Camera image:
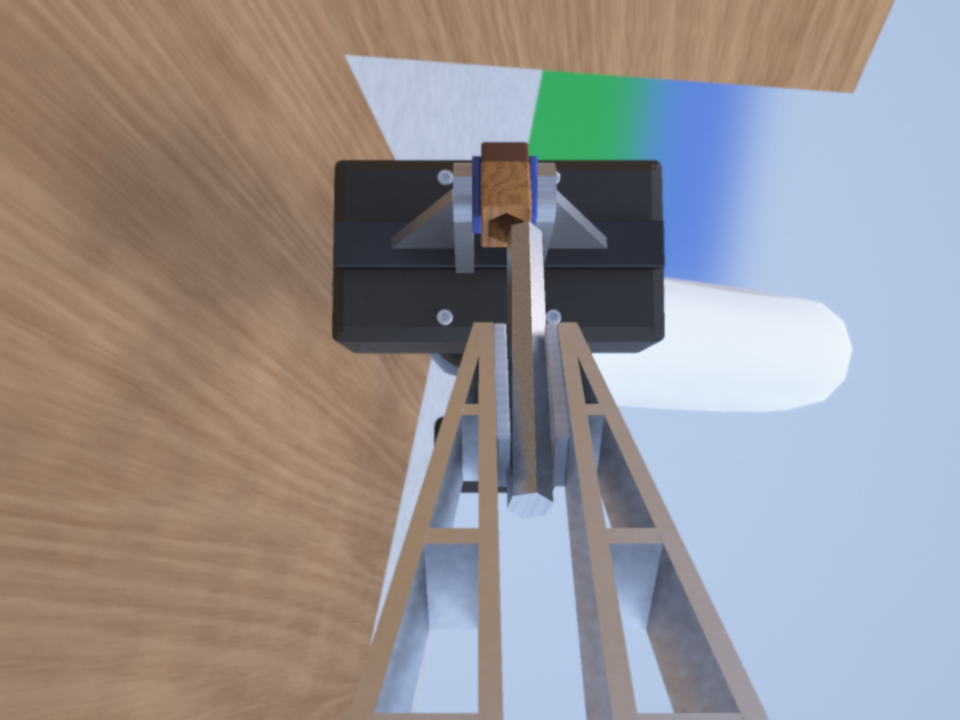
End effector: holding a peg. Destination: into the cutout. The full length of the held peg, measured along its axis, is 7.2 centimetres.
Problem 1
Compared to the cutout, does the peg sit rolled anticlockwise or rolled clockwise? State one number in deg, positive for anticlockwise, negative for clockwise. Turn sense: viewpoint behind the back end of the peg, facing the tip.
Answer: -13
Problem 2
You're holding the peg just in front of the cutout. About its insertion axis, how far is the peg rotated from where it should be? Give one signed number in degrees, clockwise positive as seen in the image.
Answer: +13°
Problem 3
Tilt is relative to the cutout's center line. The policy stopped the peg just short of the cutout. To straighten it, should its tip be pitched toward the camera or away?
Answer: Its tip should be pitched toward the camera.
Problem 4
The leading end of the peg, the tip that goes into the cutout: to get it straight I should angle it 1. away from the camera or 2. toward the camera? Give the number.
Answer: 2
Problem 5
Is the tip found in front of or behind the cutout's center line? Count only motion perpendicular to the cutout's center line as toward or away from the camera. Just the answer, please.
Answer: In front
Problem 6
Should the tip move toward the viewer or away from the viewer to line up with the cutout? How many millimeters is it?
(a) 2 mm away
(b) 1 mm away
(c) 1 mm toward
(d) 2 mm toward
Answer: b
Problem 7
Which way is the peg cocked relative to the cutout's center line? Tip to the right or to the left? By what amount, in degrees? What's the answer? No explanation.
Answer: Right, 1°
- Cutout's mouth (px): (505, 228)
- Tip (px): (524, 235)
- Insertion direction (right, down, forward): [0.00, -0.78, 0.63]
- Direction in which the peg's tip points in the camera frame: [0.02, -0.73, 0.69]
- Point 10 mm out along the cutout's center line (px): (506, 259)
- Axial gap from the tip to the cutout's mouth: 4 mm
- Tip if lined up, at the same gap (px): (506, 238)
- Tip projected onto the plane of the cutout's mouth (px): (523, 224)
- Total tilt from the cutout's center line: 5°
